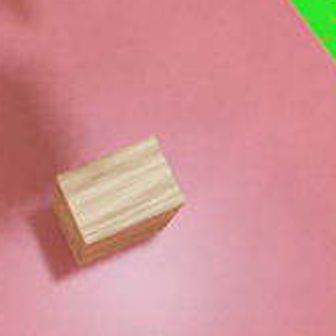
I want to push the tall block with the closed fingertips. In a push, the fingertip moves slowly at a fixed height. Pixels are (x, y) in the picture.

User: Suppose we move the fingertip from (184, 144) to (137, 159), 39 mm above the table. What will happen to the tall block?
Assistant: It slides, and turns counterclockwise by about 15° (seen from above).

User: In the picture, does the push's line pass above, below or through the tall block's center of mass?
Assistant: Above it

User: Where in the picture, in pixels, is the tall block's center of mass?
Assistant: (113, 205)

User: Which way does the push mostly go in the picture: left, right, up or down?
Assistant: left
